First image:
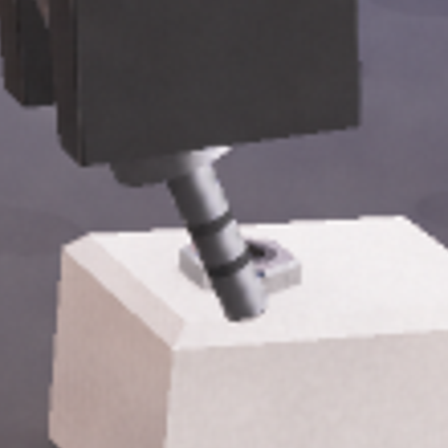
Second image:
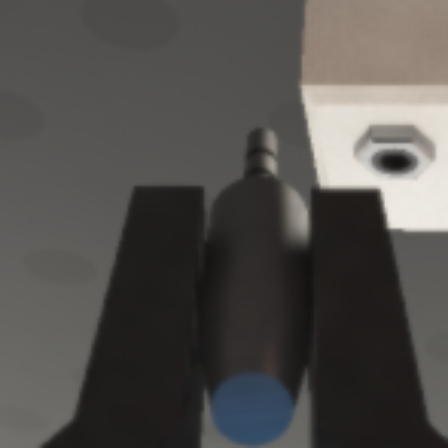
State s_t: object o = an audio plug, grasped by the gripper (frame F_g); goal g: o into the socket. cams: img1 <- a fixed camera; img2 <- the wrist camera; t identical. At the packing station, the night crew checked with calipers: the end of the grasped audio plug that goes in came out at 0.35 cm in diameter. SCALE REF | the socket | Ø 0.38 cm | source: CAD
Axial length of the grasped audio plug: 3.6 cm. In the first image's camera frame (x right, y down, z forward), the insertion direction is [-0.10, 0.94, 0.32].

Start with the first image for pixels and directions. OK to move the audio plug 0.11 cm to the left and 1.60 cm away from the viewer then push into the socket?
No. Swing the audio plug's back end 27° to the right and 5° away from the viewer, pivoting on its tip. Then make that move, and push it straight in.
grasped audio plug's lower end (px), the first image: (250, 314)
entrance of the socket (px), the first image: (241, 251)
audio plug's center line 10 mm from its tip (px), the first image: (199, 198)
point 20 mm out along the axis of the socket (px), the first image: (264, 3)
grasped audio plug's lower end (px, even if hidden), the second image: (261, 139)
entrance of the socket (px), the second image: (394, 161)
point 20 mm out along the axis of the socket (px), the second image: (399, 354)
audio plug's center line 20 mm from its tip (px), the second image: (257, 265)
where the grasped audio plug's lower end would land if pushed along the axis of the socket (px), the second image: (262, 133)
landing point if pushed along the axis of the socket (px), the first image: (249, 323)
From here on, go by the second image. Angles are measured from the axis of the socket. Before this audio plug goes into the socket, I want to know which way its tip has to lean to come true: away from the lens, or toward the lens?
Toward the lens
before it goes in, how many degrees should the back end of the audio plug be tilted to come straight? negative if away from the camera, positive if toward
-27°
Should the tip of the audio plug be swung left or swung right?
It should be swung right.
